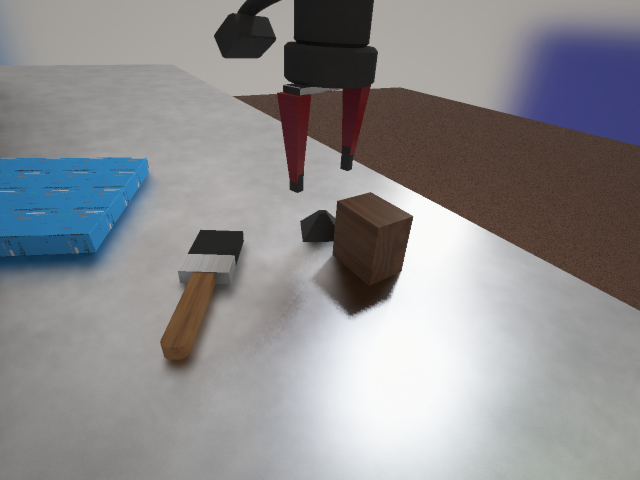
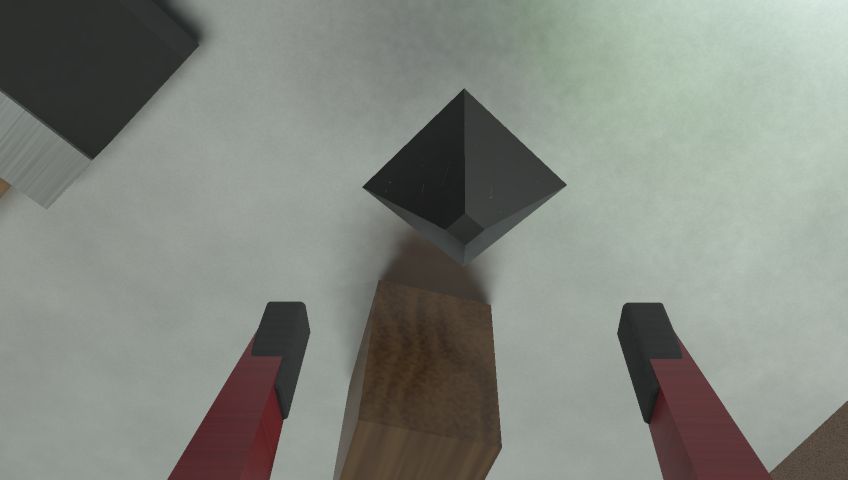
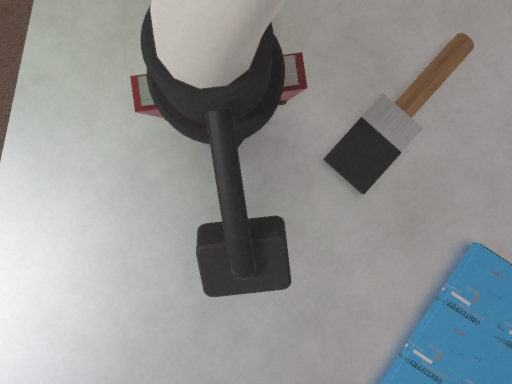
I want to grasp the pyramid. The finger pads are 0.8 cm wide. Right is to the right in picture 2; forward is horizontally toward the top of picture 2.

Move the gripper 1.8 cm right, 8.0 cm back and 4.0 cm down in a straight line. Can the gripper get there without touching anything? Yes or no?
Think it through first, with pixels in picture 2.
Path of the gripper's tip: (462, 318) to (501, 408)
Height above the table: 6.2 cm to 2.2 cm
After 4.3 cm, a finger hits the wooden block at (355, 428).
Answer: No
